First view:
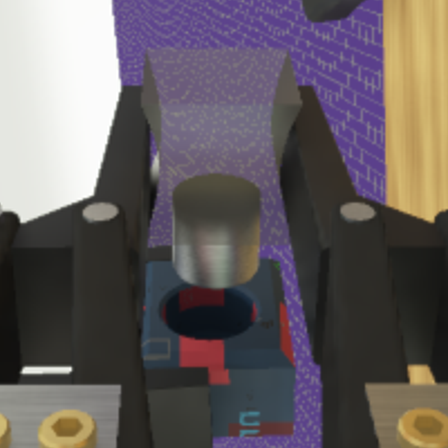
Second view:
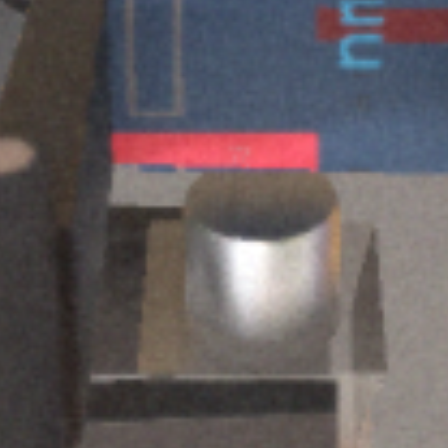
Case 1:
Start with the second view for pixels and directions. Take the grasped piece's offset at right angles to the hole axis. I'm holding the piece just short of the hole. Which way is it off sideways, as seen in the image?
Left.

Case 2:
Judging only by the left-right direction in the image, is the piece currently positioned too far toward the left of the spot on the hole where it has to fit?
Yes

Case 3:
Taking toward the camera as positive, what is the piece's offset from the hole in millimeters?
-1.3 mm

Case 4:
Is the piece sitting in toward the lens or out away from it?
out

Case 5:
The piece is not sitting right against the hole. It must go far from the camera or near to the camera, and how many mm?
Near to the camera, by 1.3 mm.
